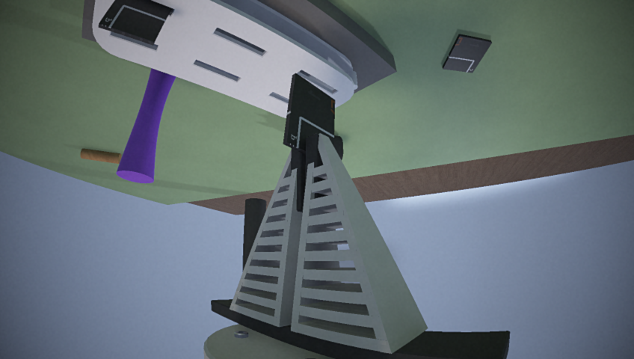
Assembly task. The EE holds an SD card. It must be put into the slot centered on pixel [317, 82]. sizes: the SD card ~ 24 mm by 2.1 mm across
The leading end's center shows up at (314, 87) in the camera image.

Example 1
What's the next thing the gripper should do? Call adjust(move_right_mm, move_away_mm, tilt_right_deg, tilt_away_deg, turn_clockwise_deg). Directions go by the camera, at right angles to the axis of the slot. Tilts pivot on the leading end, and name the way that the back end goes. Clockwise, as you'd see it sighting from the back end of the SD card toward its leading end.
adjust(1.4, 20.6, 3, 2, -3)
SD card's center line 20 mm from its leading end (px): (311, 127)
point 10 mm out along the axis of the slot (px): (317, 98)
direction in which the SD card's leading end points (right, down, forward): [0.05, -0.94, 0.33]
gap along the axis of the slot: 19 mm
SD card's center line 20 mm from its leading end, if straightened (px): (314, 128)
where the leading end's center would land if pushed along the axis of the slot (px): (314, 56)
